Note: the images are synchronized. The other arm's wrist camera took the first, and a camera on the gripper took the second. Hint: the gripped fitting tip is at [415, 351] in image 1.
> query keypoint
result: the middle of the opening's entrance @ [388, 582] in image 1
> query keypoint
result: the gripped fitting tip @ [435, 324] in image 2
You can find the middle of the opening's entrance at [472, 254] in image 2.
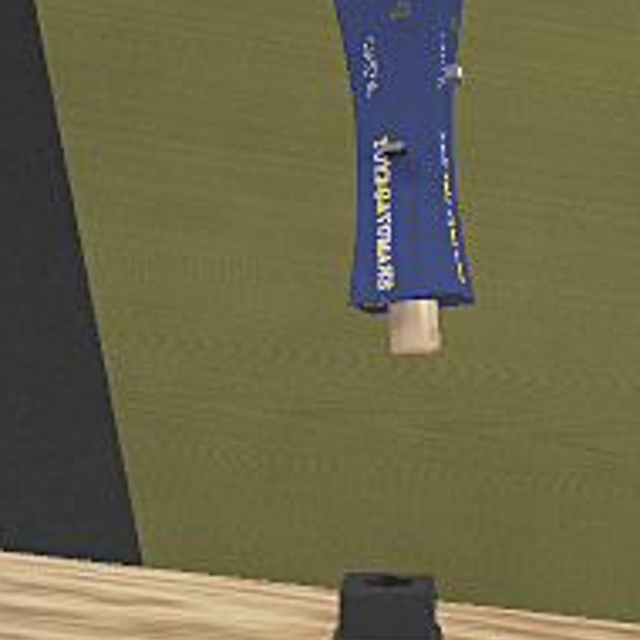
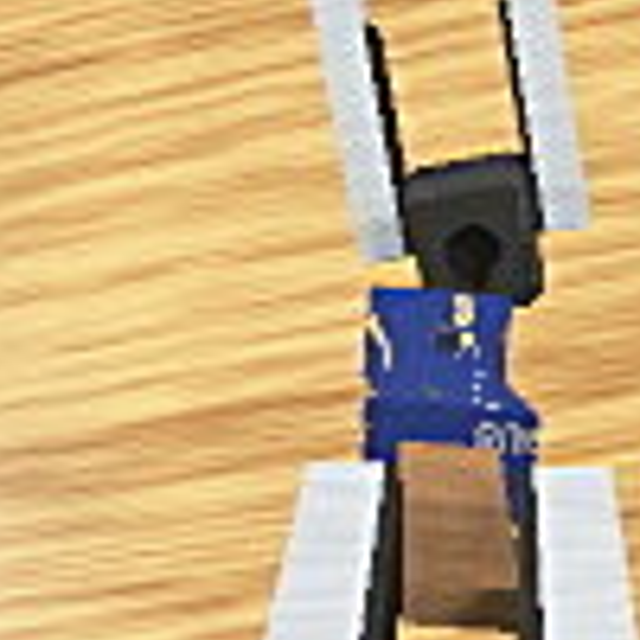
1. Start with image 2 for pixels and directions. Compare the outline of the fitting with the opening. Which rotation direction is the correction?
Counterclockwise
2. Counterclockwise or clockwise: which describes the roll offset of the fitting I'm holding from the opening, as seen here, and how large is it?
Clockwise, 17°.
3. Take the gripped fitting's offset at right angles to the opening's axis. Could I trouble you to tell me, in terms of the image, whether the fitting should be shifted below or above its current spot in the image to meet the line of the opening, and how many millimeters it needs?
Above, 1 mm
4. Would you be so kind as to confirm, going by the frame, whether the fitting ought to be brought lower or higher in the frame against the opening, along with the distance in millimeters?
Higher, 1 mm
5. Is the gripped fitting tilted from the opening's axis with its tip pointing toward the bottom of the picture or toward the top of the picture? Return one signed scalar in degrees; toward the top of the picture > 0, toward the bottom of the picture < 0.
+2
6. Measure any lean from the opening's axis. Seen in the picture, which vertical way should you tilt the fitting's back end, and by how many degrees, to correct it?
Up, 2°
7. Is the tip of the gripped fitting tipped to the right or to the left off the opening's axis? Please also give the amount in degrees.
Left, 4 degrees
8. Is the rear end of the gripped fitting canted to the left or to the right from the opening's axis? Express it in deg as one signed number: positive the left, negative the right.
-4
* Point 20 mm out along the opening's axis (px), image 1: [388, 462]
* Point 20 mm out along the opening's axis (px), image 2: [469, 283]
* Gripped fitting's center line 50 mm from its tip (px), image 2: [447, 457]
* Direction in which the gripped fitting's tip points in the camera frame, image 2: [-0.06, -0.40, 0.91]
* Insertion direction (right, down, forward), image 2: [0.01, -0.37, 0.93]
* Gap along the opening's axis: 37 mm
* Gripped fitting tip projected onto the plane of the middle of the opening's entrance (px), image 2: [446, 264]
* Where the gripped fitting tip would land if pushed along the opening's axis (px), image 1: [412, 581]
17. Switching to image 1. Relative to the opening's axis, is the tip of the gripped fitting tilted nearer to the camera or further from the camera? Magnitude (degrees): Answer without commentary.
Nearer, 3 degrees
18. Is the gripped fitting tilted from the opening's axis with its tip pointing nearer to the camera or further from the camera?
Nearer
